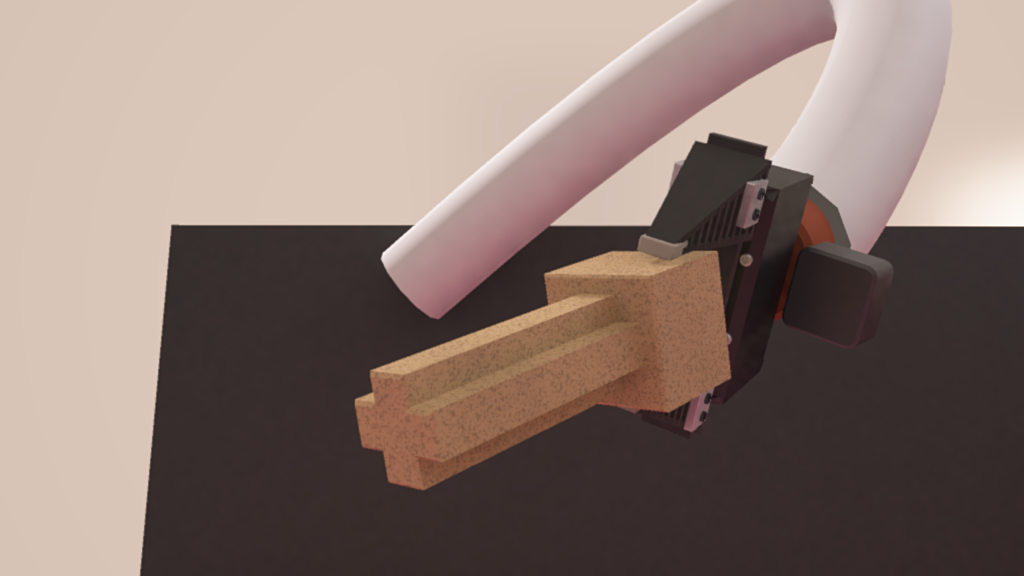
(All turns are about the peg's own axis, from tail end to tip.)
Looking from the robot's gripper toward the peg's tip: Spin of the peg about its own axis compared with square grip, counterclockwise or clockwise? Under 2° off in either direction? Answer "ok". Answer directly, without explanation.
Clockwise
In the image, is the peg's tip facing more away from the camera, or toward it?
Toward
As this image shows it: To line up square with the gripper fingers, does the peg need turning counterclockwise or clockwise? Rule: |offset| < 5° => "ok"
Clockwise
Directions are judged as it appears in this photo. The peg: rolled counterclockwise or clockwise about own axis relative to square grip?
Counterclockwise
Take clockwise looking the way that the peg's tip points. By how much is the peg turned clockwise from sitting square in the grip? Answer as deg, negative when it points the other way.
19
